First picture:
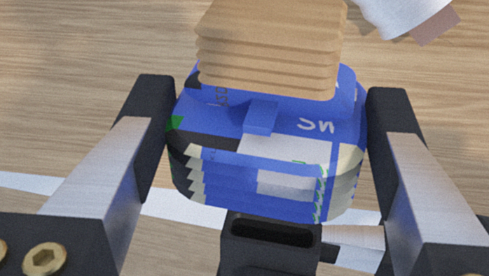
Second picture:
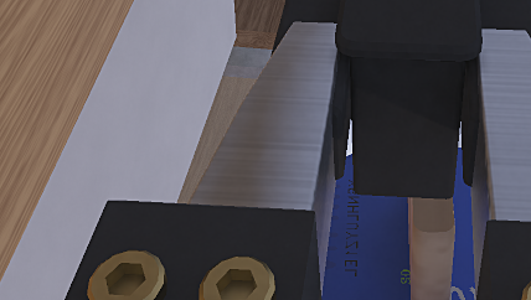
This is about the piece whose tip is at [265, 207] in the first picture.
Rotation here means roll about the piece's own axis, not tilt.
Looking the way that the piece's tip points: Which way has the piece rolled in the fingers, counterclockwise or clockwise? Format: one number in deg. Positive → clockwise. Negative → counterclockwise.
9
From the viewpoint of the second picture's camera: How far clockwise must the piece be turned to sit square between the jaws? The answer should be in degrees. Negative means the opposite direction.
9
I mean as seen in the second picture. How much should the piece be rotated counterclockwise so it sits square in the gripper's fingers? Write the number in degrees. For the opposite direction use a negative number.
-9
